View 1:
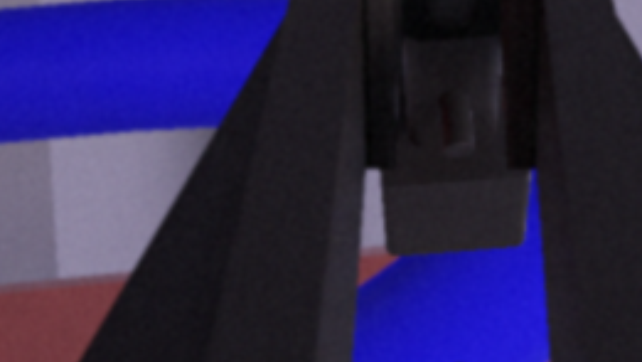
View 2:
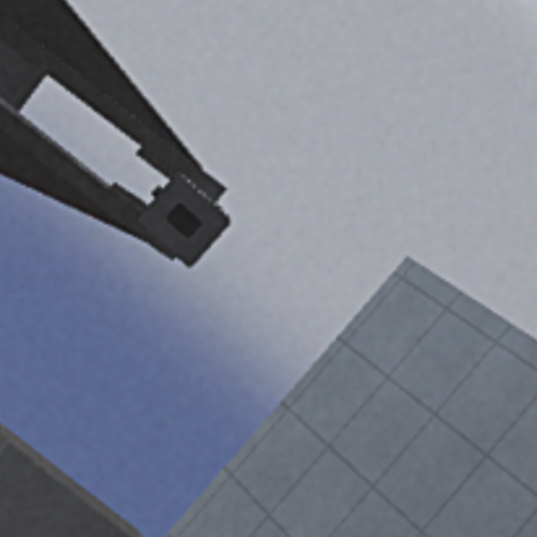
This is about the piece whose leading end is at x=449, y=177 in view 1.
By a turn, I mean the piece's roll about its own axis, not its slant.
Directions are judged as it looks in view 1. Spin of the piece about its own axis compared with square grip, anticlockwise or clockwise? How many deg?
5° anticlockwise
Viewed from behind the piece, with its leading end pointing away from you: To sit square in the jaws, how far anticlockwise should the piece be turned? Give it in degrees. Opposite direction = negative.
-5
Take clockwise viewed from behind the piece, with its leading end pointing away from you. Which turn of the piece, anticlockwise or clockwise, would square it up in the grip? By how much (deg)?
5° clockwise
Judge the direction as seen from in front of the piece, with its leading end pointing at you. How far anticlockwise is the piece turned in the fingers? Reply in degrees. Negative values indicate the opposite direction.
-5
